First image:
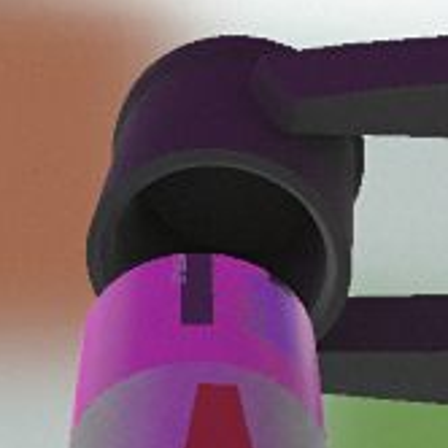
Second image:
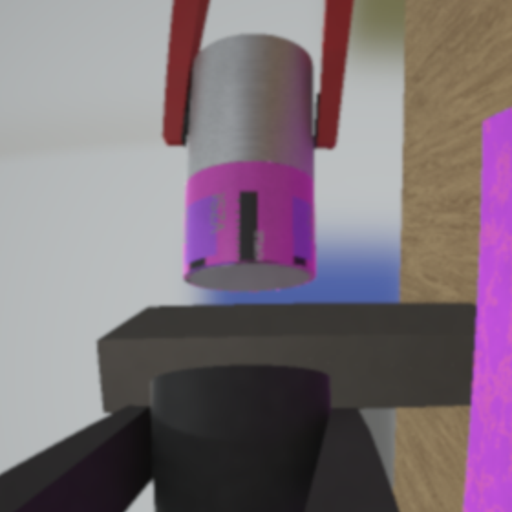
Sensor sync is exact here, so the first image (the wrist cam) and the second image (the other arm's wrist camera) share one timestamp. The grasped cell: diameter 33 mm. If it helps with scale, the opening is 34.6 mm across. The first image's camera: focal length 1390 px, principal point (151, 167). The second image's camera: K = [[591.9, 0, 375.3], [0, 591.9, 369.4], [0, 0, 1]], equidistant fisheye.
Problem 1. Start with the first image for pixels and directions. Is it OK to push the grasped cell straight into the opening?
Not yet. Tilt the grasped cell's rear end 6° left, pivoting on its tip. Shift the grasped cell 2 mm away from the camera. Then slide it straight in.
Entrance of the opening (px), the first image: (217, 265)
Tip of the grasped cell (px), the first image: (197, 349)
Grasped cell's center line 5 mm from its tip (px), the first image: (197, 371)
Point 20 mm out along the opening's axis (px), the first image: (203, 341)
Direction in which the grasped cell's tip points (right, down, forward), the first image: [0.03, -0.49, 0.87]
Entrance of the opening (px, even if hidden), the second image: (240, 382)
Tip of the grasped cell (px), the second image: (249, 279)
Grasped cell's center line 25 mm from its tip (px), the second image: (250, 184)
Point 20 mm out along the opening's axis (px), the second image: (239, 300)
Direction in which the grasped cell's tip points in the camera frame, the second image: [0.04, 1.00, -0.06]
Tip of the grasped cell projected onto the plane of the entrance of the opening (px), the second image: (251, 381)
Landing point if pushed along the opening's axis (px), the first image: (216, 252)
